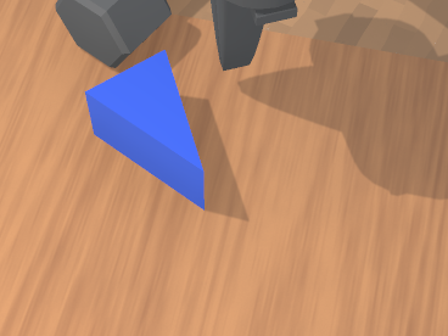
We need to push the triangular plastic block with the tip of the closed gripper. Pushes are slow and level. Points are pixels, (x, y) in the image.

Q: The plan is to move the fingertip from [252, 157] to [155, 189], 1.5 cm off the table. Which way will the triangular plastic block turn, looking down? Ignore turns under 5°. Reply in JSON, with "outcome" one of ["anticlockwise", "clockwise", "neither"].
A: {"outcome": "clockwise"}
